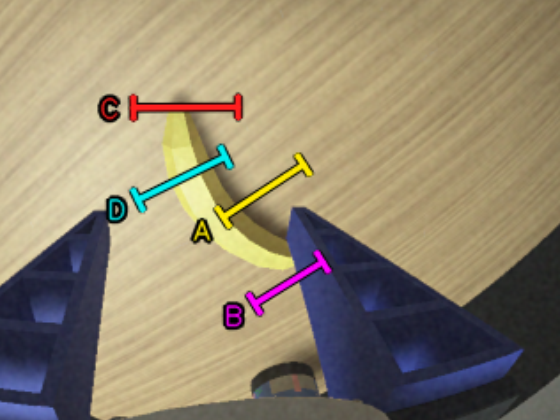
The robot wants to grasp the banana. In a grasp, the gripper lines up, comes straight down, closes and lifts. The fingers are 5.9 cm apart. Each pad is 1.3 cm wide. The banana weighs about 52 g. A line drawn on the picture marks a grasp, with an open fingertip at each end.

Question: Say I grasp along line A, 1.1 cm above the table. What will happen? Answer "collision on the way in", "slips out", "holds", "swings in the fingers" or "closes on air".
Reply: collision on the way in
